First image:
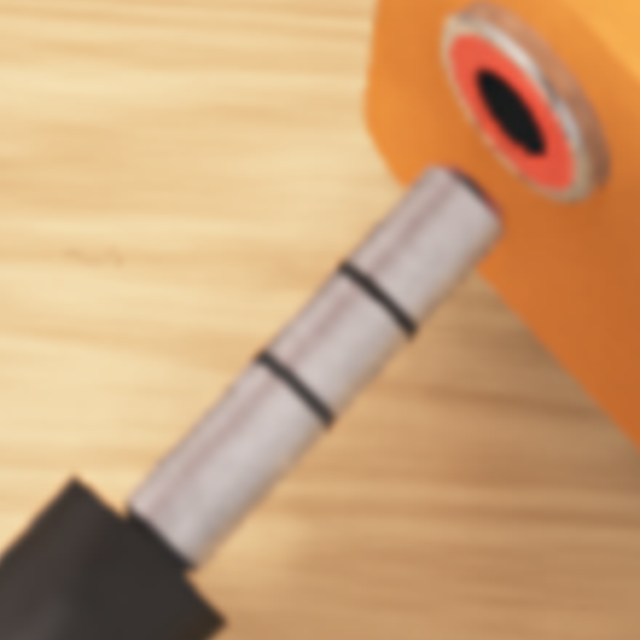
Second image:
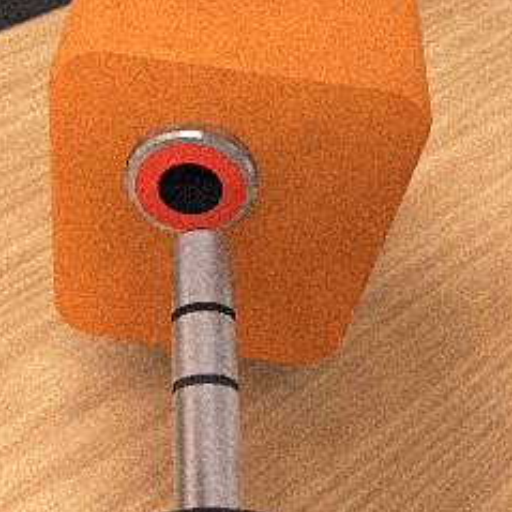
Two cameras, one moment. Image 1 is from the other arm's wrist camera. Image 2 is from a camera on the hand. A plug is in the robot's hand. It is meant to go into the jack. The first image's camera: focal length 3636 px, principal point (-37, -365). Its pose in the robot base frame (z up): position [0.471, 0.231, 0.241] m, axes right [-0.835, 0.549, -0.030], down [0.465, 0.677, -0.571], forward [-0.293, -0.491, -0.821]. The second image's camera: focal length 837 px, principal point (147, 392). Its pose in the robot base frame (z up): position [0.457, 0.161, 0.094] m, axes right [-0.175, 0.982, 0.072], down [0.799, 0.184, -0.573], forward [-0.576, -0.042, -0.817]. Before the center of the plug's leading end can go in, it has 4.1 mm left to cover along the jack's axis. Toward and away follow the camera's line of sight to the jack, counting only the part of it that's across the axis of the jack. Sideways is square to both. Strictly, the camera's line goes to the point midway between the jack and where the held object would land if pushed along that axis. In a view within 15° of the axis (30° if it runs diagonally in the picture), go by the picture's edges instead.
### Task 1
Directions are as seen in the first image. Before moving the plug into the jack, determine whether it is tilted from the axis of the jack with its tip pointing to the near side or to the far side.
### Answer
near side
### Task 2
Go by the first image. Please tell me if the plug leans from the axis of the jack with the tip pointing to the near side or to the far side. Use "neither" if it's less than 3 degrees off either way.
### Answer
near side
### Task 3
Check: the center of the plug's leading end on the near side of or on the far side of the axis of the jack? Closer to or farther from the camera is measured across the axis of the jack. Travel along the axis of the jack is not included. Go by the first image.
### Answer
far side
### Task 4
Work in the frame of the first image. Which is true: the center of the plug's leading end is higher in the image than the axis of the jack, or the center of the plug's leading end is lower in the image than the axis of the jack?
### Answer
lower
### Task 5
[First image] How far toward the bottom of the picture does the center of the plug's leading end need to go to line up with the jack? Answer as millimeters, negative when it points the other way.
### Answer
-2.6
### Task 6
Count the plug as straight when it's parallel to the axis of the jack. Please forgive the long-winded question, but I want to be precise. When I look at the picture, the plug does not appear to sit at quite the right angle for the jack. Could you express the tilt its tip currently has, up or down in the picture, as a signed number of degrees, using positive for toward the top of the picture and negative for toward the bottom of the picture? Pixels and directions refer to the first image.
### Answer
+11.3°
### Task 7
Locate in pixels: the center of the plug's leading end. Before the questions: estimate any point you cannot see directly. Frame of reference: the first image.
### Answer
(476, 189)
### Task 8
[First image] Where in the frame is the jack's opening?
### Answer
(510, 111)
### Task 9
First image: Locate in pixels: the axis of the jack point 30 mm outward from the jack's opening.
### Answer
(132, 384)
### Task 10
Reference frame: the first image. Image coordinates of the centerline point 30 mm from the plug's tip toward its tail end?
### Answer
(150, 547)
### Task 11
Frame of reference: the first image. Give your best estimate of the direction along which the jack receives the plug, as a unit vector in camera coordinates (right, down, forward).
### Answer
[0.80, -0.50, 0.32]
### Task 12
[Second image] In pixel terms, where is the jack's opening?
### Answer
(189, 189)
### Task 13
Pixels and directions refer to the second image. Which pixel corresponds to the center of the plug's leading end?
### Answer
(201, 239)
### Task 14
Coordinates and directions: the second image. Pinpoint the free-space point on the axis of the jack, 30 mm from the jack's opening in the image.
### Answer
(157, 431)
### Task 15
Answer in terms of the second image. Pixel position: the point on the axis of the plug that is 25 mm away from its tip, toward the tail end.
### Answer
(207, 472)
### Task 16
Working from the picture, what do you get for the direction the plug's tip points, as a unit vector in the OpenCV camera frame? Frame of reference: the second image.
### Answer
[0.00, -0.93, 0.37]
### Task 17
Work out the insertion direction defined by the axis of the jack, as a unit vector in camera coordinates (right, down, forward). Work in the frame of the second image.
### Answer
[0.12, -0.81, 0.58]
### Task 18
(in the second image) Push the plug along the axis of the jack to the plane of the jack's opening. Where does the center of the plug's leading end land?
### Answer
(204, 211)
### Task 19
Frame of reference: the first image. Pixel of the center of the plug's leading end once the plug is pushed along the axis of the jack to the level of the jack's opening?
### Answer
(526, 153)
